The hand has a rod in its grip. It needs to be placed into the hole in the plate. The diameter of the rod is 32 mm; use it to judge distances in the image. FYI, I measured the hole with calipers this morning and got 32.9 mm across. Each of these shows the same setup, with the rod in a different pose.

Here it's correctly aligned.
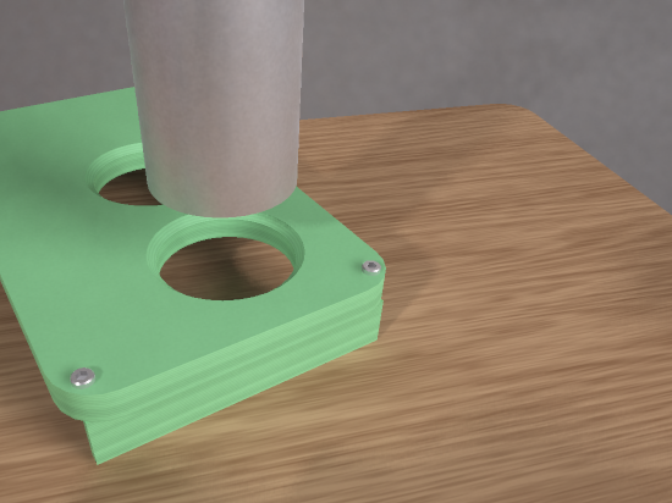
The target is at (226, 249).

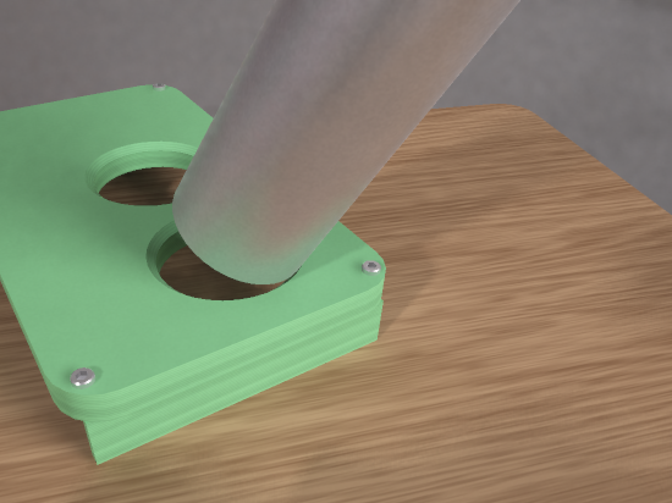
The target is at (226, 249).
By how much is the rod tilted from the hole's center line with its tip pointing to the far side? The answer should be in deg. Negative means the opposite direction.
+14
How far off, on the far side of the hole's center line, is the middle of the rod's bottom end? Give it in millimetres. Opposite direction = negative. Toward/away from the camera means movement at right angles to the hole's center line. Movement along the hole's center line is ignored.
-3
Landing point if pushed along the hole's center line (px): (242, 258)

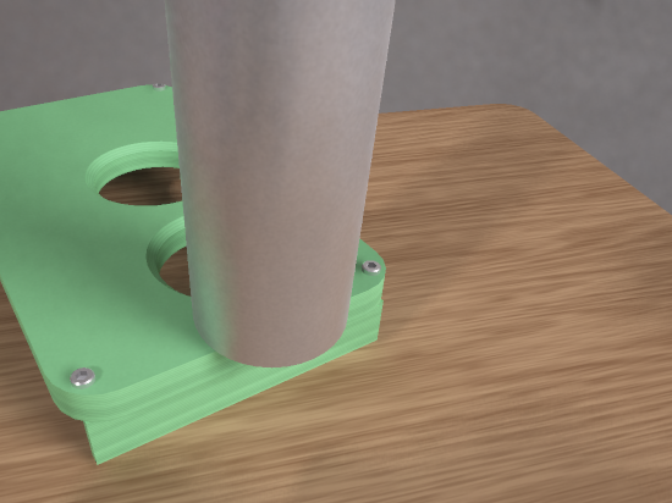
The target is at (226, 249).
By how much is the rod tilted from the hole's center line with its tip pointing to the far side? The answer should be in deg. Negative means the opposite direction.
+4
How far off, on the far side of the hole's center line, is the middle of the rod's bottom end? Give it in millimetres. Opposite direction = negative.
-23
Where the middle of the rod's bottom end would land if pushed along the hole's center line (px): (270, 312)

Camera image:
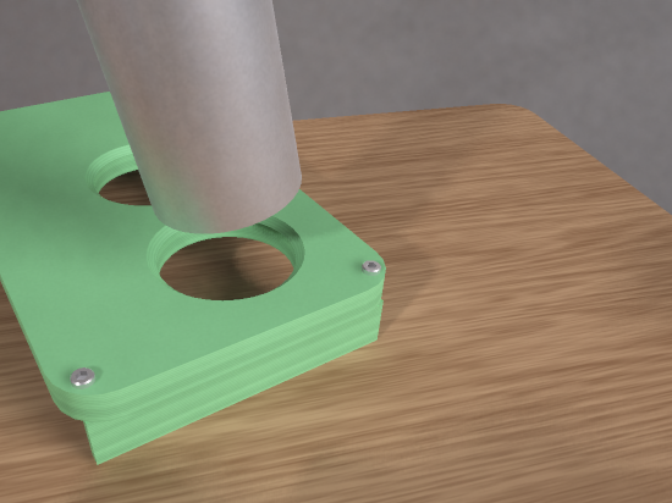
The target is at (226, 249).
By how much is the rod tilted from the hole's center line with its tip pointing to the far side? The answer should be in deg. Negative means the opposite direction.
+1
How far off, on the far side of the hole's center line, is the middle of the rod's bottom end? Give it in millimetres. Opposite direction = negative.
-4
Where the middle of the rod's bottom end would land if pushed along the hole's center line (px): (229, 259)

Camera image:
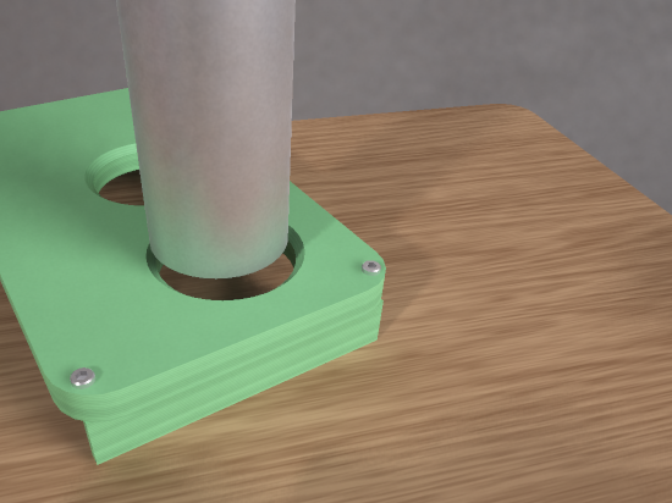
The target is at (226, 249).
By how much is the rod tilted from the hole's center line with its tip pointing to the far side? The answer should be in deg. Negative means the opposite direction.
0
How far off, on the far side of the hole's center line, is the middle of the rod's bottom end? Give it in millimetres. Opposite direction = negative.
+2
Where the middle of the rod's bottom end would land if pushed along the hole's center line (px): (220, 246)
